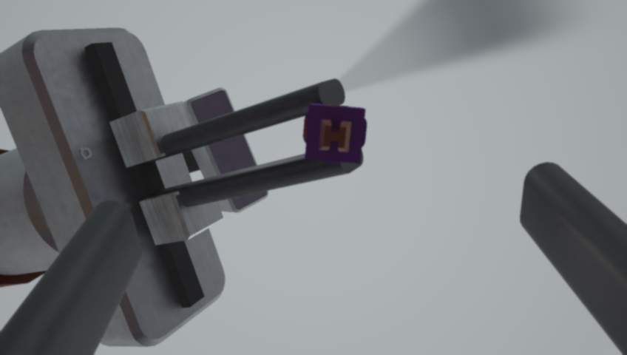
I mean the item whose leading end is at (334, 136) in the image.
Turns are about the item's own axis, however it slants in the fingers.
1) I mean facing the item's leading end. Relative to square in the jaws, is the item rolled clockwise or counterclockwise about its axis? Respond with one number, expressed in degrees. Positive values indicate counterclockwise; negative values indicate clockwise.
-22
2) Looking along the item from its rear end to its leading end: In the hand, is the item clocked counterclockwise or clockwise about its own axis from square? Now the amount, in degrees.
22° counterclockwise
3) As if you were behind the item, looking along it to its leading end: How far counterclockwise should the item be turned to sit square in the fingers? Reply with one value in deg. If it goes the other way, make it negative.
-22
